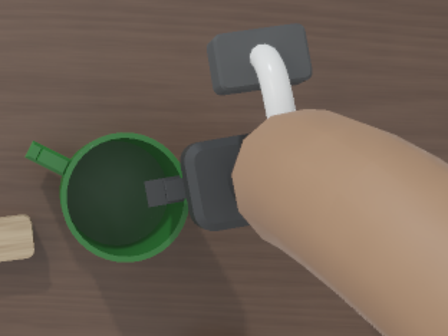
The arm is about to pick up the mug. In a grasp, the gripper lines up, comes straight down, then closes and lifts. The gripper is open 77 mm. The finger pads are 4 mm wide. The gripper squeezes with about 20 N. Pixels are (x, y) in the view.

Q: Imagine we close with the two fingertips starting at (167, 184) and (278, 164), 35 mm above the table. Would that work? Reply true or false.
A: true
